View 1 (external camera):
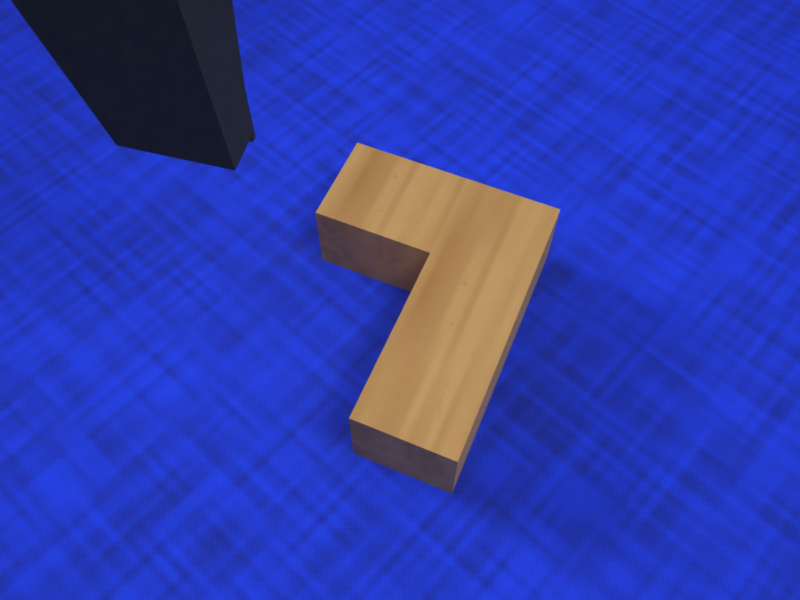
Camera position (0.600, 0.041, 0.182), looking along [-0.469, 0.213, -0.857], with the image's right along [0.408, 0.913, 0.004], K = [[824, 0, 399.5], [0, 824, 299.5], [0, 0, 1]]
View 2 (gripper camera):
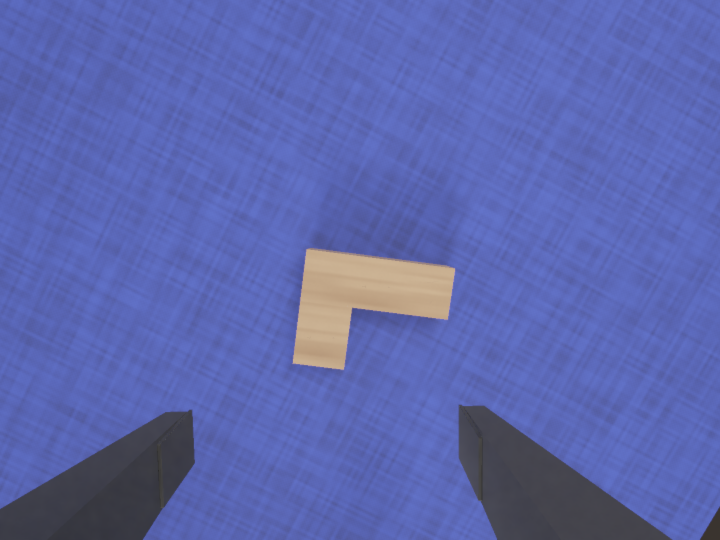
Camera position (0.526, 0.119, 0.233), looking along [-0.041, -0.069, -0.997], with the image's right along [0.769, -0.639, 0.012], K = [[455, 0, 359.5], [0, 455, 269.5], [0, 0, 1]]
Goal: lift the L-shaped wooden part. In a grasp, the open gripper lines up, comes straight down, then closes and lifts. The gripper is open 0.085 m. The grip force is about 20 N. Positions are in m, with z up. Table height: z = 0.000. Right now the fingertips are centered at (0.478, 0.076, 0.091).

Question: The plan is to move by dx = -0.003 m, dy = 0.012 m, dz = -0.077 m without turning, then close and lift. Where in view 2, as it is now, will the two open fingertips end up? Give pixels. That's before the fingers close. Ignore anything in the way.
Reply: (228, 353) and (402, 349)

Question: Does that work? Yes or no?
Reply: Yes

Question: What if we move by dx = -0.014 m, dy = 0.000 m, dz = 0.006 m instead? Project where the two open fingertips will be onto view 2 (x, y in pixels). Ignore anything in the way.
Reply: (152, 474) and (427, 468)

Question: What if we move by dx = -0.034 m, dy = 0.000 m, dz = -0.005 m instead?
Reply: (121, 493) and (375, 488)

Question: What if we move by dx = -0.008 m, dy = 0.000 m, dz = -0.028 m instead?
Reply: (203, 416) and (425, 412)

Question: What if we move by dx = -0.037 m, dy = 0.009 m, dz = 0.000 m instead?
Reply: (89, 487) and (353, 481)

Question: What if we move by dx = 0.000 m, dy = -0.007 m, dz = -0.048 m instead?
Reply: (243, 397) and (442, 393)

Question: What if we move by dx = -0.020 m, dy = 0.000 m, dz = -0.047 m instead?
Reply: (197, 416) and (397, 412)

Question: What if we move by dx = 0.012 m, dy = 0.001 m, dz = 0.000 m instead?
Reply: (219, 410) and (484, 405)
